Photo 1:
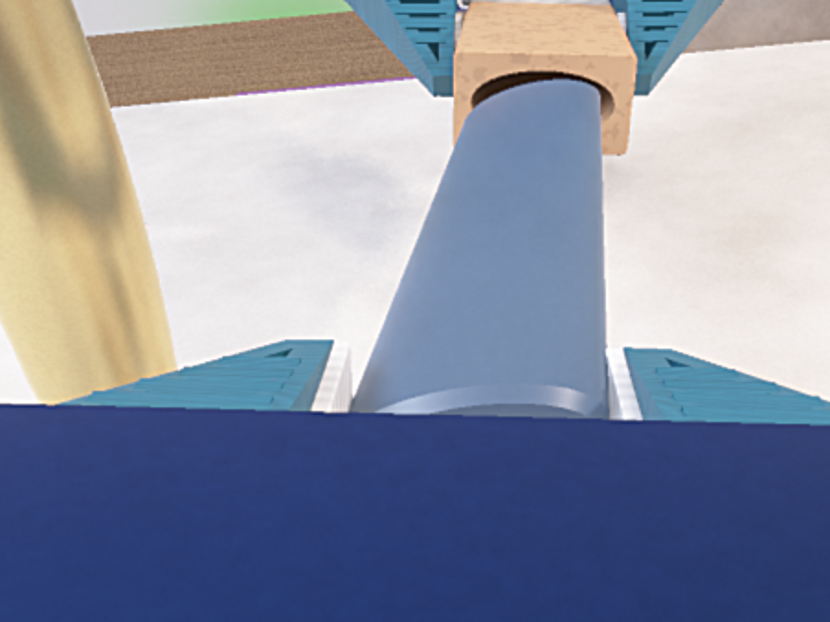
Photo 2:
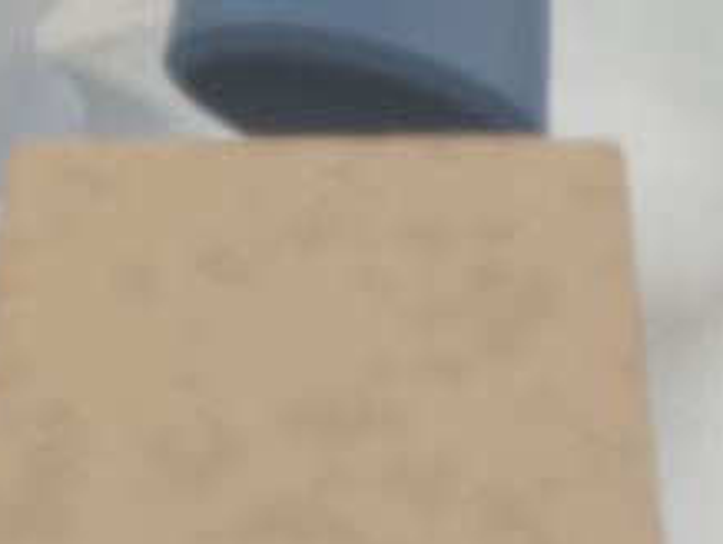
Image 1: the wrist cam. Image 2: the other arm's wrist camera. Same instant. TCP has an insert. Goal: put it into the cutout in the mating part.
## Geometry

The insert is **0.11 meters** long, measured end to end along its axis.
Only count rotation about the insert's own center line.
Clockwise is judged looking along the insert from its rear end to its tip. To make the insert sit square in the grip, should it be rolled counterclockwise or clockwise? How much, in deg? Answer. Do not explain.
15.5 deg clockwise
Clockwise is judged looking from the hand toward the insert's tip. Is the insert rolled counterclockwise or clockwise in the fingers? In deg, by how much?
15.5 deg counterclockwise
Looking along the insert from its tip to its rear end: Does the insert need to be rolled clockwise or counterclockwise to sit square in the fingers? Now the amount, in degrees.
15.5 deg counterclockwise
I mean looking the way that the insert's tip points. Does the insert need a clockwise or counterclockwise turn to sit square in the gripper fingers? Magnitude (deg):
15.5 deg clockwise
